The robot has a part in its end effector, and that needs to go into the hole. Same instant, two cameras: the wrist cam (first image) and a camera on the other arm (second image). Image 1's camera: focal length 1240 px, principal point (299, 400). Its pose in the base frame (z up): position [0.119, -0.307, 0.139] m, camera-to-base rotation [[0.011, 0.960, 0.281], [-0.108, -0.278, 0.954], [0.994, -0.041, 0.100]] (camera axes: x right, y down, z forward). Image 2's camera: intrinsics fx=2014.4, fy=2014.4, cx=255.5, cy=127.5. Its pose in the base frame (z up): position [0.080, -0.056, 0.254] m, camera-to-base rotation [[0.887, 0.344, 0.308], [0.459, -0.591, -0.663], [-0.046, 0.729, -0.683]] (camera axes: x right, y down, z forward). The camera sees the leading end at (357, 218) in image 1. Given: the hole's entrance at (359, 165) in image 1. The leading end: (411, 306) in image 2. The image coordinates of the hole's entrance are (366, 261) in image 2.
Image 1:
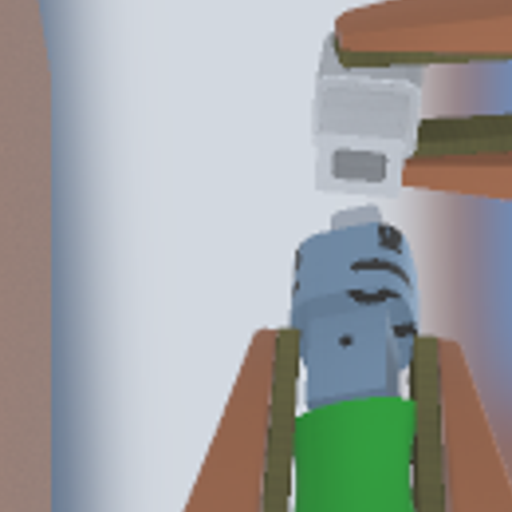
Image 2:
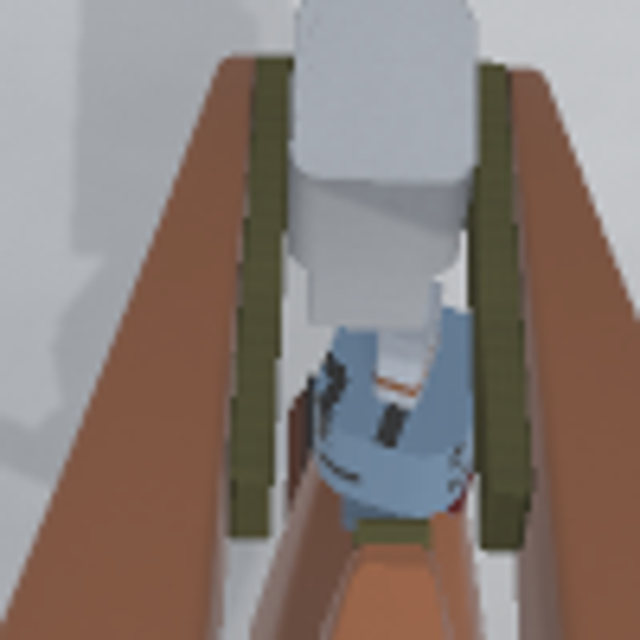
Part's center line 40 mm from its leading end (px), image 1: (352, 462)
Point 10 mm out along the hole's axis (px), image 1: (352, 212)
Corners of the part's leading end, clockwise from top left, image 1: (330, 212), (378, 202), (384, 225), (337, 235)
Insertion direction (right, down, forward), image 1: [0.11, -0.68, 0.73]
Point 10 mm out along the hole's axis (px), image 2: (360, 321)
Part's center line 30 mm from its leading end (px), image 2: (396, 479)
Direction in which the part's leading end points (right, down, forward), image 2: [-0.02, -0.57, -0.82]
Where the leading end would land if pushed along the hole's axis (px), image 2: (416, 269)
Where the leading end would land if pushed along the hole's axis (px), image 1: (361, 191)
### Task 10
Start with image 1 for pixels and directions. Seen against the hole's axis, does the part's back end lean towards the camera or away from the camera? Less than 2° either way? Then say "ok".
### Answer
ok
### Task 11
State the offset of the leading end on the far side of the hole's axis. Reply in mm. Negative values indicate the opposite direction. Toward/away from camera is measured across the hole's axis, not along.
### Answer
+4
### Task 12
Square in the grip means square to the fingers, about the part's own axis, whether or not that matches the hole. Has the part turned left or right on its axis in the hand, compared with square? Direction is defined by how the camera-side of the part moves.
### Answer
Left
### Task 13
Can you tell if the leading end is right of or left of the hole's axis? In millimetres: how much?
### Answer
Right, 1 mm
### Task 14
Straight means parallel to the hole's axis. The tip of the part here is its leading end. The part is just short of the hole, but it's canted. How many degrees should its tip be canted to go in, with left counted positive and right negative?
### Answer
-3.8°
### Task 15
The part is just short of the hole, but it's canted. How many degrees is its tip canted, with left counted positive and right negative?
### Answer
+3.8°
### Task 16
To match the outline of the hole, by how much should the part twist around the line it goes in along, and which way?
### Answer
Clockwise, 18.1°.
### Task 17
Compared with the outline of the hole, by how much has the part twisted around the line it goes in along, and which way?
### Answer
Anticlockwise, 18.1°.
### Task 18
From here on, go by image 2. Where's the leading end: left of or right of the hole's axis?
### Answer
Right
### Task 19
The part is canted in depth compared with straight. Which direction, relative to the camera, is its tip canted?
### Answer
Away from the camera
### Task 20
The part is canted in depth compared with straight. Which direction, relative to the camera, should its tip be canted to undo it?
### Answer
Toward the camera
